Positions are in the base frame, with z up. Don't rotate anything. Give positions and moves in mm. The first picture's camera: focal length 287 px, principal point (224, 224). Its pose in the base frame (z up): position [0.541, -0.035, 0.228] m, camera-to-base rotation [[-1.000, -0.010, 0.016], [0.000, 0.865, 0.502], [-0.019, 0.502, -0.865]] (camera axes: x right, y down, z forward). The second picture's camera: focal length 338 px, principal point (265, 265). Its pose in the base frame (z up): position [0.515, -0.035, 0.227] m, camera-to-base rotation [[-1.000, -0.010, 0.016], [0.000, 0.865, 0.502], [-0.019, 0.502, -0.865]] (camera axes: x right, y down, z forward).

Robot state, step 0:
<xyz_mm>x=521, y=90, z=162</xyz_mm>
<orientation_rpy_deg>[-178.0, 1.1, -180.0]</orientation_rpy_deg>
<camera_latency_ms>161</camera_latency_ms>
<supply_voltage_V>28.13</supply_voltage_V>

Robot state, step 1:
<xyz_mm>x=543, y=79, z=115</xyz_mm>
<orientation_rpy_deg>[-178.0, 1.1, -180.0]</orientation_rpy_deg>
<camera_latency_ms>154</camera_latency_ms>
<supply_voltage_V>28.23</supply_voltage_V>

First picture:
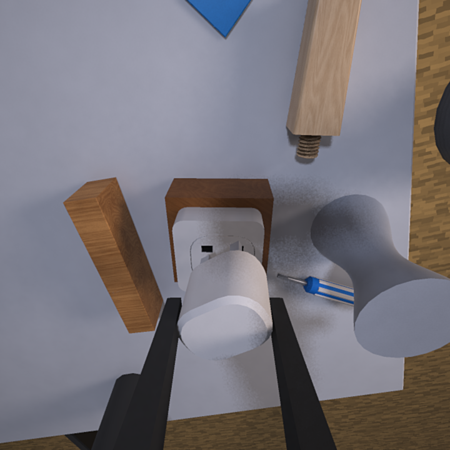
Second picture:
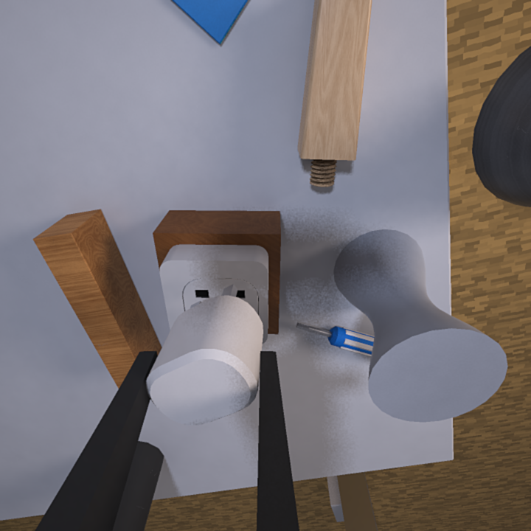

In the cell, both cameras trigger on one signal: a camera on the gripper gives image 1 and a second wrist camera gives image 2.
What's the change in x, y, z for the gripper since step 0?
x=22, y=-11, z=-47

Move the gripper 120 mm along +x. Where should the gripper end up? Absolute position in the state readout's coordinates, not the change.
x=663, y=79, z=115

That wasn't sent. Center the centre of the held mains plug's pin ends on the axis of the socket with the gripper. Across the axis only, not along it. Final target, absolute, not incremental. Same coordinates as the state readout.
x=548, y=90, z=115
